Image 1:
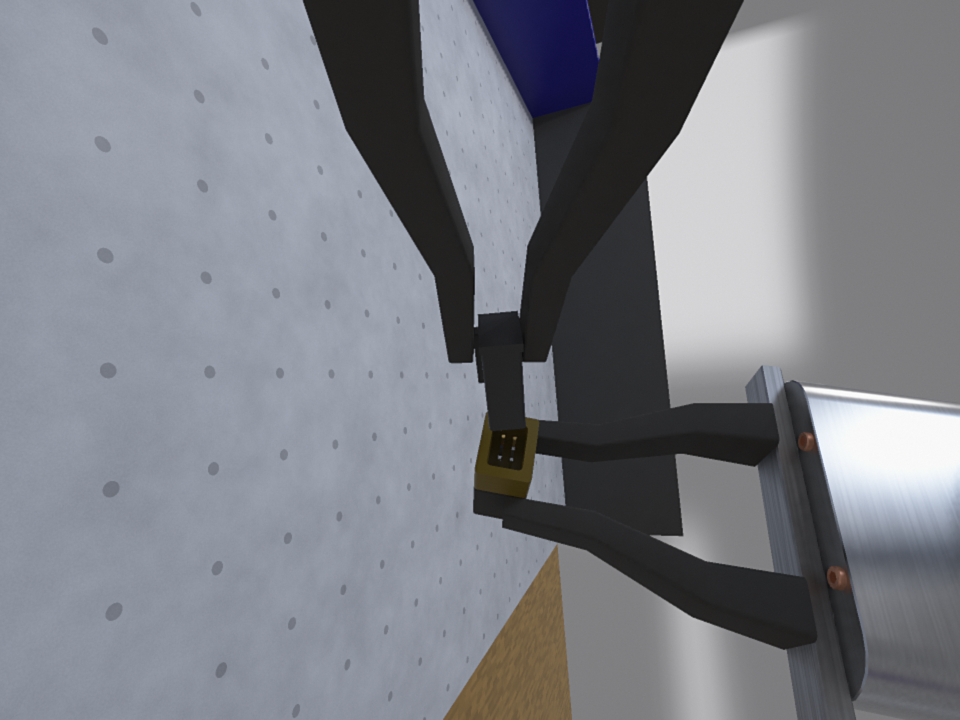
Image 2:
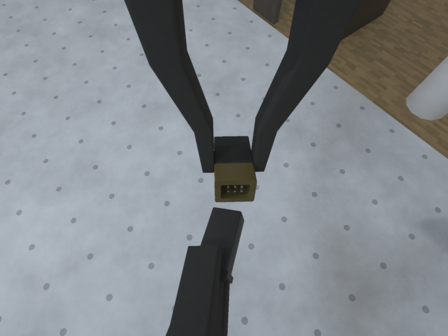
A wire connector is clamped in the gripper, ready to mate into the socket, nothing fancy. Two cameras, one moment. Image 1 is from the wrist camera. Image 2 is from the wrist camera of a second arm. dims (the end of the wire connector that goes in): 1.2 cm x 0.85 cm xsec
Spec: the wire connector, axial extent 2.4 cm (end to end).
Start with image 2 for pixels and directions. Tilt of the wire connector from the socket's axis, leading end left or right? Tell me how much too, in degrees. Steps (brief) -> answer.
Leading end at (228, 213)
10 mm back along its center line: (222, 237)
If it were straight, that would be at (230, 236)
The difference has a component of 8.3 px left
At about 2.64 px/mm, that's 8.3 / 2.64 = 3.1 mm
Its back end leans asin(3.1 / 10) = 18° that way, so its leading end points right
=> right, 18°
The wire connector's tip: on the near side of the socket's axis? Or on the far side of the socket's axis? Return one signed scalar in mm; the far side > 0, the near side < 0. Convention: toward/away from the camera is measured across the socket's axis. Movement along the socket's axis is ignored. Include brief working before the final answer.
Image 2: leading end at (228, 213), socket at (235, 191)
Image 1: leading end at (506, 413), socket at (507, 444)
Let g be the gap along the axis, d the offset away from image 2's camera, and s the offset to the right in image 2
s ≈ -3.3 mm
In image 2 it looks 8.6 mm out along the axis: 0.77 g + 0.64 d + 0.01 s = 8.6
In image 1 it looks -1.6 mm across the axis (right is positive): -1.0 d + 0.07 s = -1.6
Solving: g = 10.1 mm, d = 1.4 mm
=> 1.4
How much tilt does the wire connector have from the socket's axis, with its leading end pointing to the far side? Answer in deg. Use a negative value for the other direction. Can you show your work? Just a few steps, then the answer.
Leading end at (228, 213)
10 mm back along its center line: (222, 237)
If it were straight, that would be at (230, 236)
The difference has a component of 2.0 px to the far side
At about 1.34 px/mm, that's 2.0 / 1.34 = 1.5 mm
Its back end leans asin(1.5 / 10) = 9° that way, so its leading end points to the near side
=> -9
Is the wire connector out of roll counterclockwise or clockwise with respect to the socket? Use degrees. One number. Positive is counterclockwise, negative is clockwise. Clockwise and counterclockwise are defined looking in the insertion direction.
12
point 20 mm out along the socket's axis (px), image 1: (514, 404)
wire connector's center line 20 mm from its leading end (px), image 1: (500, 344)
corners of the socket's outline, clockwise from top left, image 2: (220, 185), (250, 184), (248, 198), (220, 198)
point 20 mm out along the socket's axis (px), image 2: (239, 233)
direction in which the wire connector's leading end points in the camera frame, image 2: [0.27, -0.79, 0.56]
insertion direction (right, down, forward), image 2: [-0.04, -0.70, 0.71]
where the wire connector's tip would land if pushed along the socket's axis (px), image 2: (227, 194)
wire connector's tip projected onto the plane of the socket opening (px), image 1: (503, 432)
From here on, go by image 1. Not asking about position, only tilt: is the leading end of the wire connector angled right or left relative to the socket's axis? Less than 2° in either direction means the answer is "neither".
right
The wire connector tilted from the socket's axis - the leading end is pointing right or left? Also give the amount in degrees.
right, 10°
